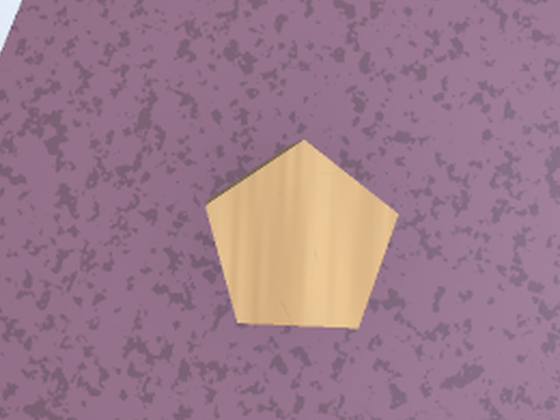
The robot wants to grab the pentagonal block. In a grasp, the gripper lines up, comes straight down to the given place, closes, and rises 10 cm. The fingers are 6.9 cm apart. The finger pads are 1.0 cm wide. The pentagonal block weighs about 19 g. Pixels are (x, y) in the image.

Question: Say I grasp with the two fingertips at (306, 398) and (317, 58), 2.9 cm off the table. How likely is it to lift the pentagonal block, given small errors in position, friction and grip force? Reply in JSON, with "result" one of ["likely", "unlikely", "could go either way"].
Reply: {"result": "likely"}
